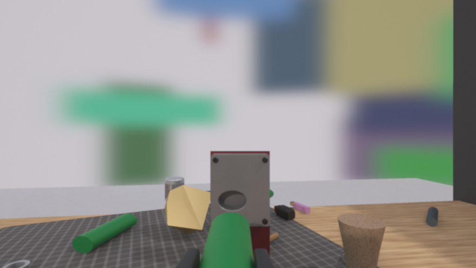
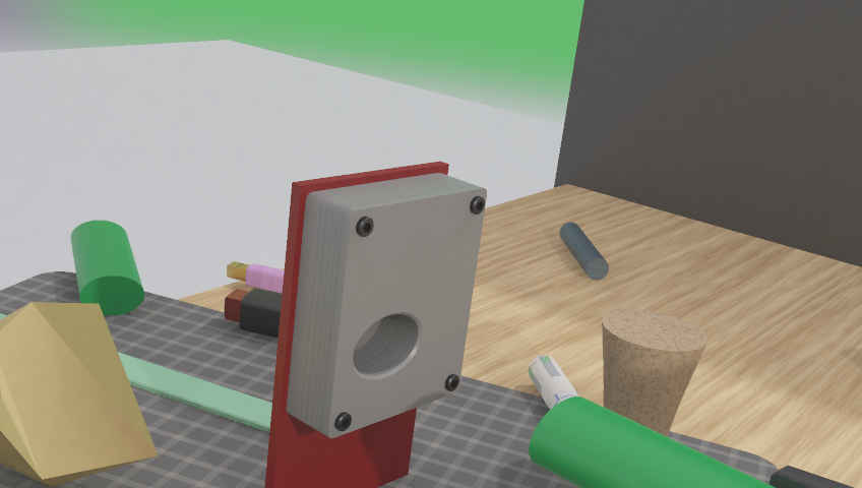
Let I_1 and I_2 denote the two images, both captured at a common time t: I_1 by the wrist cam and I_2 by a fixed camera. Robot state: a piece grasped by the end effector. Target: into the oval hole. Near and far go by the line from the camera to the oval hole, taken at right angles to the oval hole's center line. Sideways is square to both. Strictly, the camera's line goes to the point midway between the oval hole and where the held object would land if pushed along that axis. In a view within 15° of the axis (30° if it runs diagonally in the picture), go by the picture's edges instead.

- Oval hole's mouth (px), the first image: (232, 200)
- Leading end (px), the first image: (230, 225)
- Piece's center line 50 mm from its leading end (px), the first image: (227, 257)
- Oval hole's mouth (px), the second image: (388, 346)
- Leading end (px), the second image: (560, 430)
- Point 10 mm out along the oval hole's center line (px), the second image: (410, 356)
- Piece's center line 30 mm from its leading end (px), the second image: (647, 474)
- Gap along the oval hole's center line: 71.2 mm
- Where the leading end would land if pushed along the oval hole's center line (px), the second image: (388, 345)
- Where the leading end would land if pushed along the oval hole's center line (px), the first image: (232, 200)

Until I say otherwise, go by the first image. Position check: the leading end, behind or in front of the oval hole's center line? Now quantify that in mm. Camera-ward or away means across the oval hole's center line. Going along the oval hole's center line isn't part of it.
In front, 0.2 mm

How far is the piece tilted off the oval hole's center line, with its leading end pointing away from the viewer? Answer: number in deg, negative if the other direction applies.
0
